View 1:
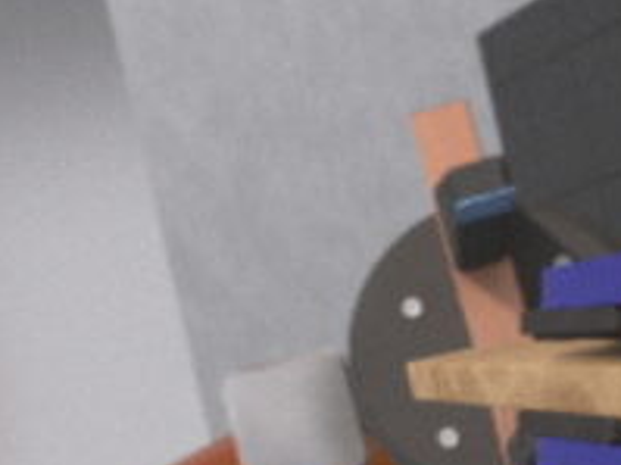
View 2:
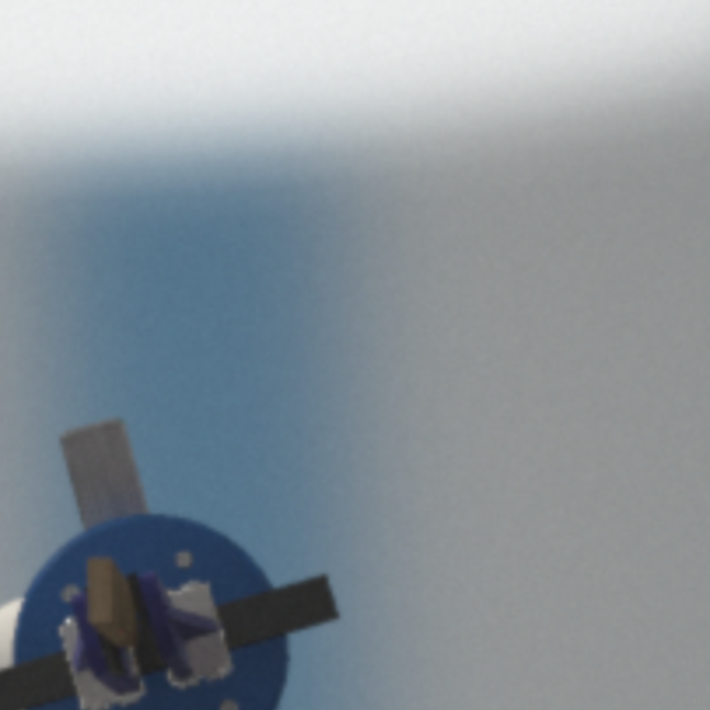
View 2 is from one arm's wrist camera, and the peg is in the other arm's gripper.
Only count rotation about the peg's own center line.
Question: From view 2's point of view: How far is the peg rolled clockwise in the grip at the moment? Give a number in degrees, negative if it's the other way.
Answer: 14
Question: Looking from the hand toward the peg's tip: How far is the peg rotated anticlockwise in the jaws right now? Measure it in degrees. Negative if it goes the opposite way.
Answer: 14
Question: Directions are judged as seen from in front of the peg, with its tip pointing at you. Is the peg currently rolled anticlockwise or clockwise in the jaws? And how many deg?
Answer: clockwise, 14°
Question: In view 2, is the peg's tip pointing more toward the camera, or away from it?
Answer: toward
